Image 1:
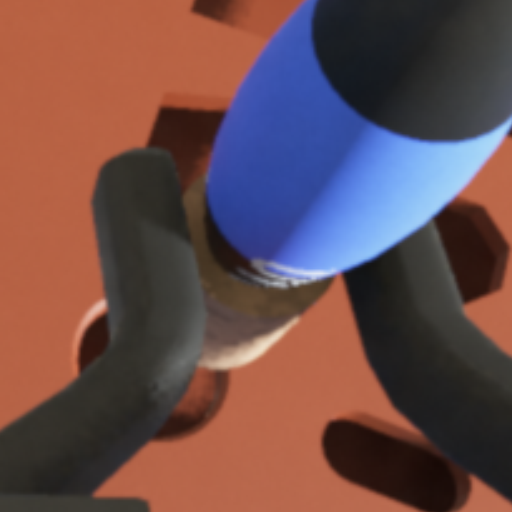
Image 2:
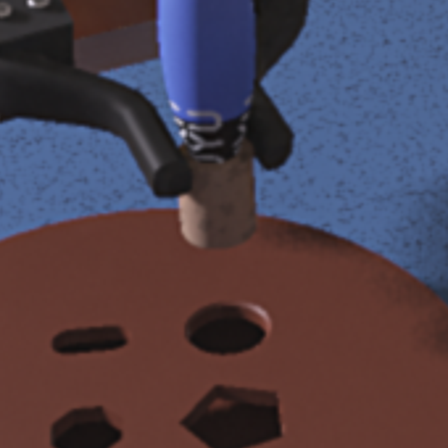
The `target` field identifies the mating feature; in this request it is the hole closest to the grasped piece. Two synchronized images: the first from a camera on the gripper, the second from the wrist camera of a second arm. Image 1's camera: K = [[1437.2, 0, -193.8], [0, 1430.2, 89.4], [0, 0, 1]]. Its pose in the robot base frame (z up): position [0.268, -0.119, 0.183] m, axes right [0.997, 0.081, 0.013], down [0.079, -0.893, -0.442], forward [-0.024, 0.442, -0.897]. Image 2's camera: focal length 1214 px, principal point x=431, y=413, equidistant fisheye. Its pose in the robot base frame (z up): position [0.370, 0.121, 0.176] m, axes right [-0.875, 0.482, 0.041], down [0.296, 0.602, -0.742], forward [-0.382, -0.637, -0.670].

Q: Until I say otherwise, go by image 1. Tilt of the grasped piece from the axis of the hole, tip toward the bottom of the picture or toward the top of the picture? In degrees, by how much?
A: 0°

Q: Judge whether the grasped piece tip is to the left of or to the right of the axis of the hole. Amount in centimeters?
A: 0.0 cm
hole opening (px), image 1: x=150, y=363
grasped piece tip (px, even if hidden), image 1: x=206, y=298
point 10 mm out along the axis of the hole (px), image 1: x=171, y=339
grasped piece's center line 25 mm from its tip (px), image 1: x=282, y=208
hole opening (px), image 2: x=227, y=327
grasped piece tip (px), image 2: x=219, y=229
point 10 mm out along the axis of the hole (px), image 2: x=224, y=288
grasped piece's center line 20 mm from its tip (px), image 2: x=213, y=141
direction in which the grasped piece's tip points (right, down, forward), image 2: [-0.04, 0.74, 0.67]
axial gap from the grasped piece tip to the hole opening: 2.5 cm
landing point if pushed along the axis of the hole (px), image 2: x=227, y=327
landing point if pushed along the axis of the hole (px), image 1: x=150, y=363
